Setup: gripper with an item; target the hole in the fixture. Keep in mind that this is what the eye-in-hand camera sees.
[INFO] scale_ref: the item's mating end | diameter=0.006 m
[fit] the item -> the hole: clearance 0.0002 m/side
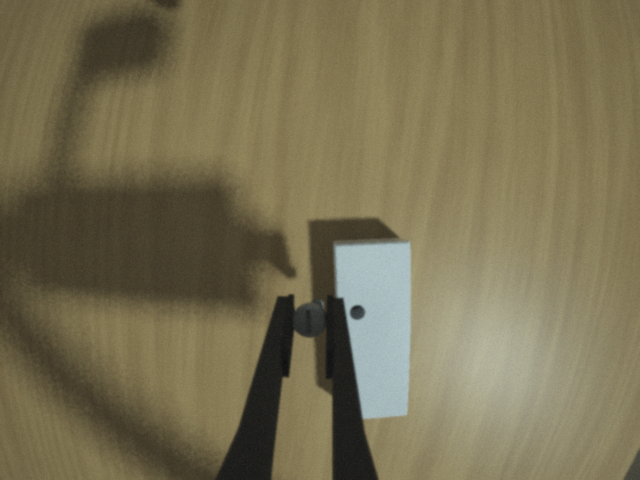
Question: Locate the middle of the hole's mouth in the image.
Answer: [357, 312]
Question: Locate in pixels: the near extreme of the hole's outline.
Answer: [356, 305]
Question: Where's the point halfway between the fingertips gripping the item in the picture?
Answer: [310, 308]
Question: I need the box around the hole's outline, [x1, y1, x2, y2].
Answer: [349, 304, 365, 319]
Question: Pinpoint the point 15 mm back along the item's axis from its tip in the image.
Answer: [312, 313]
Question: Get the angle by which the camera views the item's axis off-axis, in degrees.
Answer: 13
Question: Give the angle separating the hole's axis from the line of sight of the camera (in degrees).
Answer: 17
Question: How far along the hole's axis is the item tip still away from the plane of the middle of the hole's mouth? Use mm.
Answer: 0.4 mm
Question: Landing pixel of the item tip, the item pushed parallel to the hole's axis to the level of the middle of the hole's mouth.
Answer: [316, 305]
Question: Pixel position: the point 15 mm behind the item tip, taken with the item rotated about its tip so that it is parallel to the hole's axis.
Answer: [315, 316]
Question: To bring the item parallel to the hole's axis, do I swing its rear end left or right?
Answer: right
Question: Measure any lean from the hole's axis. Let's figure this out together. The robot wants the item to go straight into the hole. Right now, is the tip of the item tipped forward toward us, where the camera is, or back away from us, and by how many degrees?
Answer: Back away from us, 4 degrees.
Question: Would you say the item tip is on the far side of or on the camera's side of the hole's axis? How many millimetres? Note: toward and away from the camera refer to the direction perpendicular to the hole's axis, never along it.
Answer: 5.2 mm to the camera's side
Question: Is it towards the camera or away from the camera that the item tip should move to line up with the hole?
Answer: away
